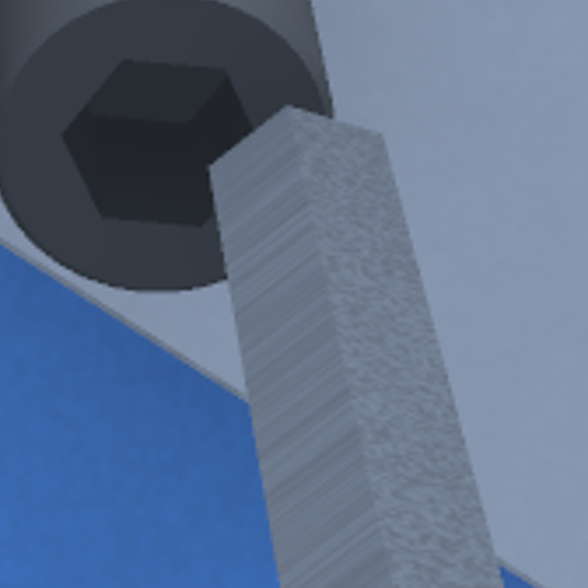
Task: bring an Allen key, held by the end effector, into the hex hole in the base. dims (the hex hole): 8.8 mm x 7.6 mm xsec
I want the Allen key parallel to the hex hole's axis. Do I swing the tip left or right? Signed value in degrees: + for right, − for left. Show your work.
Tip at (302, 189)
20 mm back along its center line: (353, 424)
If it were straight, that would be at (348, 430)
The difference has a component of 6.0 px right
At about 26.69 px/mm, that's 6.0 / 26.69 = 0.2 mm
Its rear end leans asin(0.2 / 20) = 1° that way, so its tip points left
Answer: 1
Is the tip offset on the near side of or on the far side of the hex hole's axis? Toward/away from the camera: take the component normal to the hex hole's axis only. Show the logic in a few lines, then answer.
Tip at (302, 189), hex hole at (162, 144)
Gap along the axis ≈ 2.6 mm
Pushed straight in, it lands at (297, 161)
Its miss has a component of 38.0 px to the far side
Scale that way ≈ 20.83 px/mm
Offset = 38.0 / 20.83 = 1.8 mm
Answer: far side
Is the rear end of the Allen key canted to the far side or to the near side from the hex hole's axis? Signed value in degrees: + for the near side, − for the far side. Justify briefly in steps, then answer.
If it were straight, the Allen key would be seen about 27° from end-on
It's seen about 27° from end-on
Its rear end leans 27 - 27 = 0°
Answer: 0
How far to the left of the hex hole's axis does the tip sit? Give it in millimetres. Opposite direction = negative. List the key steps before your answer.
Tip at (302, 189), hex hole at (162, 144)
Gap along the axis ≈ 2.6 mm
Pushed straight in, it lands at (297, 161)
Its miss has a component of 130.3 px right
Scale that way ≈ 23.39 px/mm
Offset = 130.3 / 23.39 = 5.6 mm
Answer: -5.6
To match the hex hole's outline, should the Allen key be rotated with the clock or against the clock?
against
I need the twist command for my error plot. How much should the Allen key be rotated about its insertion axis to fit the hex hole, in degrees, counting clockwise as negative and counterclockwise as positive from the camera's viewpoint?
13°
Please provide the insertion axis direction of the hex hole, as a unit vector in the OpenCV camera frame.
[0.01, -0.43, 0.90]
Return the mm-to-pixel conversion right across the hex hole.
23.4
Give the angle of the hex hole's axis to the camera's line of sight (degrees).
26 degrees
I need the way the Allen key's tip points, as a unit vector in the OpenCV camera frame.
[0.00, -0.42, 0.91]
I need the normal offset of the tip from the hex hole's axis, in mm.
5.9 mm
